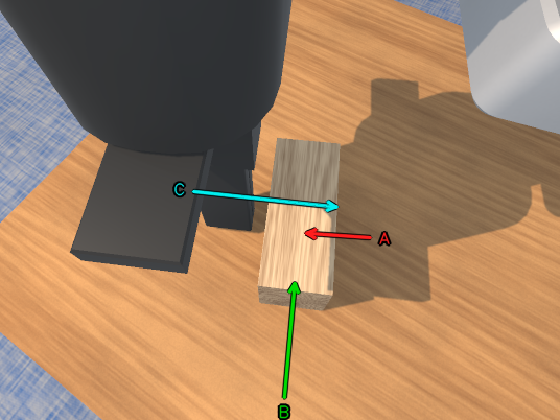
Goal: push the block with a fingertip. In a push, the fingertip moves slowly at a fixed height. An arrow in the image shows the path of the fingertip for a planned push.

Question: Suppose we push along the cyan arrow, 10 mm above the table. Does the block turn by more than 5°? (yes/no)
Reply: yes
